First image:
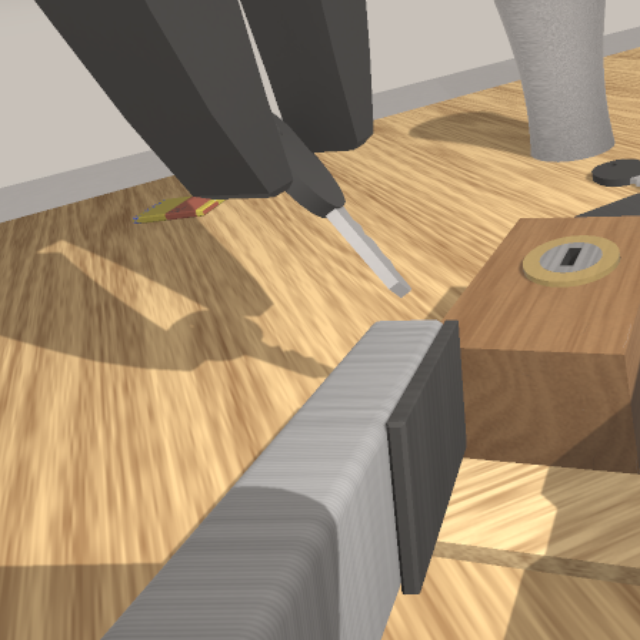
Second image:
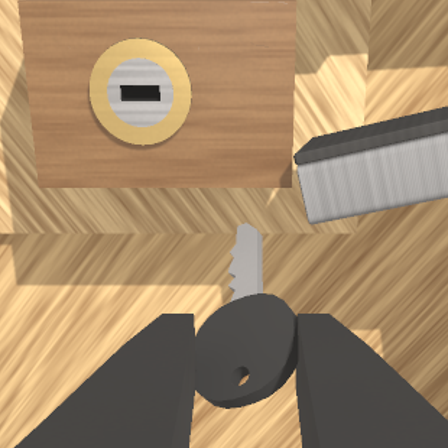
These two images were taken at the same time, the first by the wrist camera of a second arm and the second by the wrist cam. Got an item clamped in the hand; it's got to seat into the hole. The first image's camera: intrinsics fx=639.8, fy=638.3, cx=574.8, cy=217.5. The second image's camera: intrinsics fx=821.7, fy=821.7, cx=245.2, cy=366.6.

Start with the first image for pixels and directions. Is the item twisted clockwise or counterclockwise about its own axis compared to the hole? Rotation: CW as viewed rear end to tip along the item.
counterclockwise
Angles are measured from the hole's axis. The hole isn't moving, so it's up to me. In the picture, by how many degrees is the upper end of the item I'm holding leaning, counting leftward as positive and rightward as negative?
26°
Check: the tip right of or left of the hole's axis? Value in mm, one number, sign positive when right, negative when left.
-33
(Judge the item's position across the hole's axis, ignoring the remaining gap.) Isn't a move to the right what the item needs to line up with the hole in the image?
Yes
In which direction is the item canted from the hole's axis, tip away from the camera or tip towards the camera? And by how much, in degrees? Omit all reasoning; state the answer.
15° towards
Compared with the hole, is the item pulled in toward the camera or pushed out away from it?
Pulled in
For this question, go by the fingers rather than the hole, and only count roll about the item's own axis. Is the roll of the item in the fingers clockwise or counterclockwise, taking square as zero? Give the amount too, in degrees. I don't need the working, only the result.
30° counterclockwise
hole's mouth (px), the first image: [570, 257]
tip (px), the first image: [406, 293]
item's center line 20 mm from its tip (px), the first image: [334, 209]
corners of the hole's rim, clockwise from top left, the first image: [569, 248], [582, 248], [573, 266], [559, 266]
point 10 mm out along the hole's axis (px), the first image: [564, 212]
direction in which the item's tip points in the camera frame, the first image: [0.59, 0.78, 0.20]
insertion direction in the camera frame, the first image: [0.13, 0.91, 0.40]
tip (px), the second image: [244, 227]
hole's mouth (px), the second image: [140, 93]
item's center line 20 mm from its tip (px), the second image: [244, 304]
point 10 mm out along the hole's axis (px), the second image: [134, 101]
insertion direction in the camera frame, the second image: [0.00, -0.45, 0.89]
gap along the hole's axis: 3 mm
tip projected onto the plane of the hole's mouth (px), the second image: [244, 222]
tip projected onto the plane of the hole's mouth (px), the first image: [410, 308]
